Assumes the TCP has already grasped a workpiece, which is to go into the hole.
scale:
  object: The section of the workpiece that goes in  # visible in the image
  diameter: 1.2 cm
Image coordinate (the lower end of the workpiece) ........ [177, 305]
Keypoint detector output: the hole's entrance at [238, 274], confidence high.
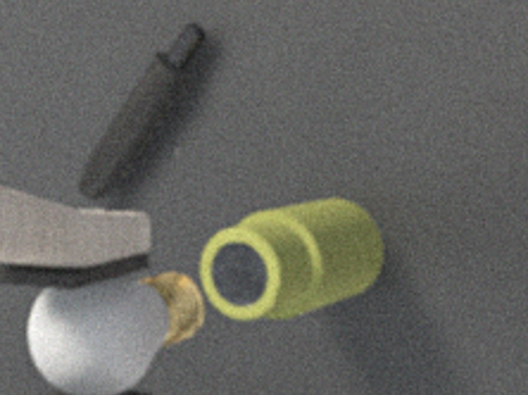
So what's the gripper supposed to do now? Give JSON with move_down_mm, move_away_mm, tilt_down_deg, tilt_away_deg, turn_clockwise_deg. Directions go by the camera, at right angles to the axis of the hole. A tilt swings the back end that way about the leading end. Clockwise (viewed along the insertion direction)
{"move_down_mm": -2.4, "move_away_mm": -3.9, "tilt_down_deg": -1, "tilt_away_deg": 1, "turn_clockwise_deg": 0}
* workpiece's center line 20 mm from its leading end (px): [111, 326]
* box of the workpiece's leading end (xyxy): [150, 273, 205, 337]
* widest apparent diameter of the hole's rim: 67 px
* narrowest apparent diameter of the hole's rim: 56 px
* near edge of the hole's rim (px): [266, 266]
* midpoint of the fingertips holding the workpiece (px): [112, 325]
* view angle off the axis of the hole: 32°
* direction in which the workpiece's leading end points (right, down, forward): [0.60, -0.03, 0.80]
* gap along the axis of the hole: 16.4 mm
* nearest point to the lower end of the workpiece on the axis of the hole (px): [191, 286]
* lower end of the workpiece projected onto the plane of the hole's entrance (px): [225, 291]
